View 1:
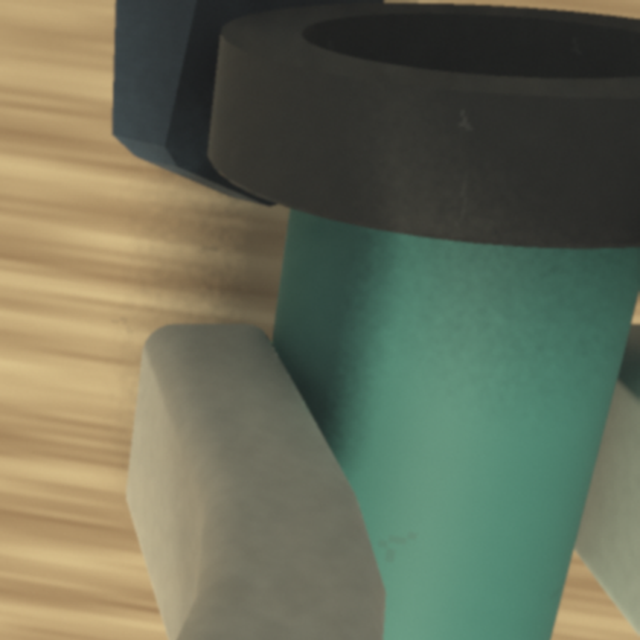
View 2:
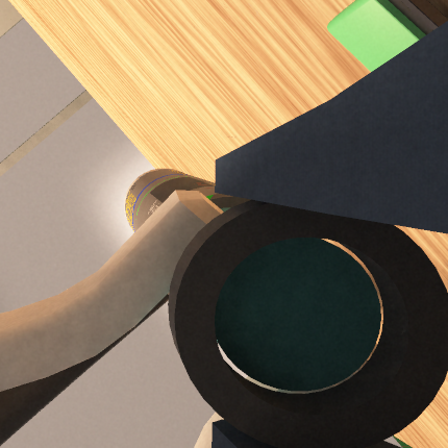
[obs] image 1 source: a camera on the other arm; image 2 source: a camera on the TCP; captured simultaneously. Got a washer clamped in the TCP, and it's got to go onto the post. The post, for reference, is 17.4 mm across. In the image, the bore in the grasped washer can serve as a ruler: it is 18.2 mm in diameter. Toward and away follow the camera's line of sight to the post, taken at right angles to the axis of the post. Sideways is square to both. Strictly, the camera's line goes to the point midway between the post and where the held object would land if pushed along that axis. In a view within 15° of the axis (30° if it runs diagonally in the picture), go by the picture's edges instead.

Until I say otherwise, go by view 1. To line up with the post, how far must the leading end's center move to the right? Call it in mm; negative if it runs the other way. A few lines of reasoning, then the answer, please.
Leading end at (467, 172), post at (472, 175)
Gap along the axis ≈ 0.2 mm
Pushed straight on, it lands at (467, 175)
Its miss has a component of 4.8 px to the left
Scale that way ≈ 21.02 px/mm
Offset = 4.8 / 21.02 = 0.2 mm
Answer: +0.2
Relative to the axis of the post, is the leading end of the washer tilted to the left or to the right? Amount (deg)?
0°
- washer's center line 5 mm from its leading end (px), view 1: (486, 73)
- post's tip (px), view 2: (293, 312)
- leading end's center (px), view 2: (291, 311)
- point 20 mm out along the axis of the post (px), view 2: (359, 366)
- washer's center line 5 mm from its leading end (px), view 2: (304, 322)
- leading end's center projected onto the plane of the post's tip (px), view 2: (291, 311)
